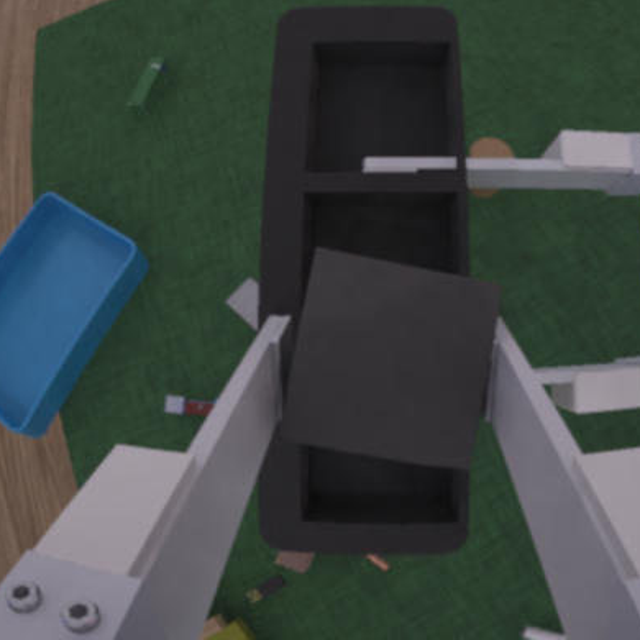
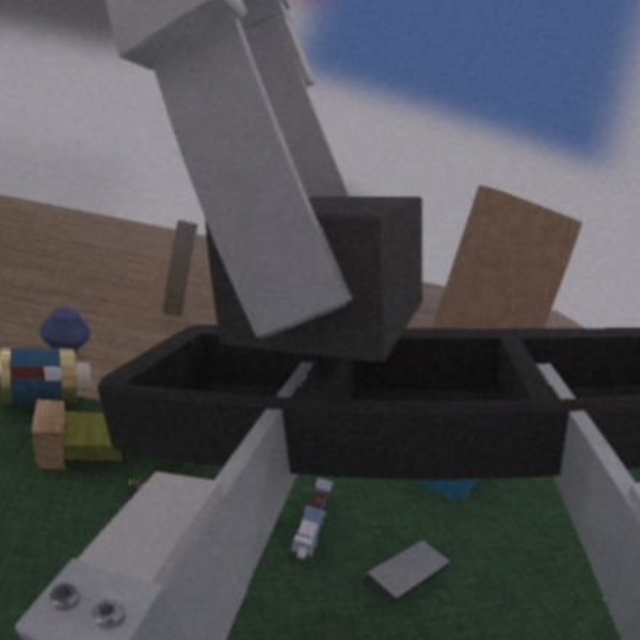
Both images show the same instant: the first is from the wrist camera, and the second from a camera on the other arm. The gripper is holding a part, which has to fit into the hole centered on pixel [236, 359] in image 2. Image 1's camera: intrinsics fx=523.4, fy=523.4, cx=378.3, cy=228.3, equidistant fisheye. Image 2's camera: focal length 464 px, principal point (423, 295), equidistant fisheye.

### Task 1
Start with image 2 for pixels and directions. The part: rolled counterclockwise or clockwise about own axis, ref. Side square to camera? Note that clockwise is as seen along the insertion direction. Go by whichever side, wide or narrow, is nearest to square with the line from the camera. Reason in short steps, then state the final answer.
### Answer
Across its leading end, its midline runs from (263, 317) to (404, 328)
Square to the camera, that would run from (254, 328) to (405, 317)
So it's rolled about 24° clockwise
Answer: clockwise

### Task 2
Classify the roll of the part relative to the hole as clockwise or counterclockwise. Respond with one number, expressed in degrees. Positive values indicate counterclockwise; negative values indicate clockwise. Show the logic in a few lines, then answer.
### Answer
Across its leading end, its midline runs from (263, 317) to (404, 328)
Matched to the hole, that would run from (258, 322) to (406, 323)
So it's rolled about 11° clockwise
Answer: -11

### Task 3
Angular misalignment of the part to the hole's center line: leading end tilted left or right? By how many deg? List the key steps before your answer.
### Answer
Leading end at (329, 322)
30 mm back along its center line: (323, 225)
If it were straight, that would be at (326, 223)
The difference has a component of 3.8 px left
At about 3.4 px/mm, that's 3.8 / 3.4 = 1.1 mm
Its tail end leans asin(1.1 / 30) = 2° that way, so its leading end points right
Answer: right, 2°

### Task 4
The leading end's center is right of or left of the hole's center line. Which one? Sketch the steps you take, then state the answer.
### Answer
Leading end at (329, 322), hole at (236, 359)
Gap along the axis ≈ 12.9 mm
Pushed straight in, it lands at (331, 362)
Its miss has a component of 95.1 px right
Scale that way ≈ 3.09 px/mm
Offset = 95.1 / 3.09 = 30.8 mm
Answer: right

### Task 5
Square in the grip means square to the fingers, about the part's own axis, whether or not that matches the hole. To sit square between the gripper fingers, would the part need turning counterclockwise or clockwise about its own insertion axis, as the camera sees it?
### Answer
Counterclockwise

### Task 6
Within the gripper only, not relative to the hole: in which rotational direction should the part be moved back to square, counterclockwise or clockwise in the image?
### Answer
Counterclockwise

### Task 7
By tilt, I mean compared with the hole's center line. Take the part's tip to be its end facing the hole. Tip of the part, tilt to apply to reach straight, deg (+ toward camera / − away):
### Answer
5°

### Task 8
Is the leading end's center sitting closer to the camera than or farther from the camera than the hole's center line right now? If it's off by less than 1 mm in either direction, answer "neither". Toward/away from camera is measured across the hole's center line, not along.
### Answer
closer
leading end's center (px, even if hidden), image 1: (380, 356)
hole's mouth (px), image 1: (380, 449)
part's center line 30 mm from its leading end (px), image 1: (391, 361)
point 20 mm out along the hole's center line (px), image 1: (379, 463)
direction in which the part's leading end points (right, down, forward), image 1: [-0.09, 0.20, 0.98]
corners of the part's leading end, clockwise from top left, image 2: (224, 345), (295, 296), (420, 303), (382, 362)
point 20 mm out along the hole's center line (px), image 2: (230, 299)
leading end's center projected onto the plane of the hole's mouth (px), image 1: (380, 355)

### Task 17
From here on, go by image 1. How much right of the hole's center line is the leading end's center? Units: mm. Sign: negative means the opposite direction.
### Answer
0.2
